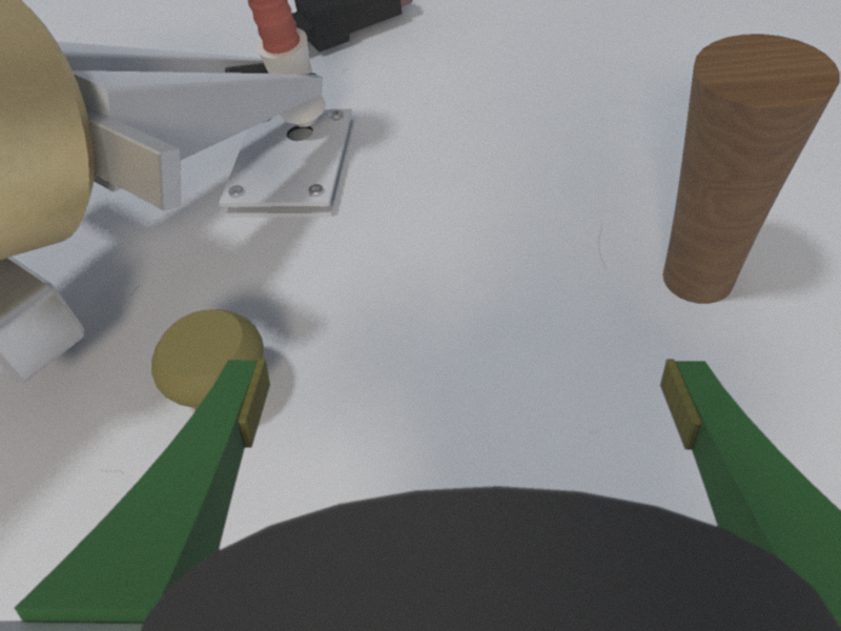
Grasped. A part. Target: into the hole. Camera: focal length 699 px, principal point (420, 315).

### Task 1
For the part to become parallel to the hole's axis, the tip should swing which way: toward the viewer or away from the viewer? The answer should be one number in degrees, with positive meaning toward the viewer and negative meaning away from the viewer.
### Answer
4

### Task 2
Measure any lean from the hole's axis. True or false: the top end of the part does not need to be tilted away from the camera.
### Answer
False

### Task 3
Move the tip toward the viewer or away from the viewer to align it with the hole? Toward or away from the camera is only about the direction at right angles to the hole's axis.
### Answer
toward

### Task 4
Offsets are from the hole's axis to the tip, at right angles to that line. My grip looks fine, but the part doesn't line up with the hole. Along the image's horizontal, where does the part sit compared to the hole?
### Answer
To the right of it.

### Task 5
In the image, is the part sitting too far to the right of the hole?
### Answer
Yes
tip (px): (306, 119)
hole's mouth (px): (299, 132)
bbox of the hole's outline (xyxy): [286, 124, 313, 141]
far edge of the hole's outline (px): (298, 125)
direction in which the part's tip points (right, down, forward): [0.12, 0.56, 0.82]
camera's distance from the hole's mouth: 29.7 cm
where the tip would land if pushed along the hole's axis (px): (308, 128)
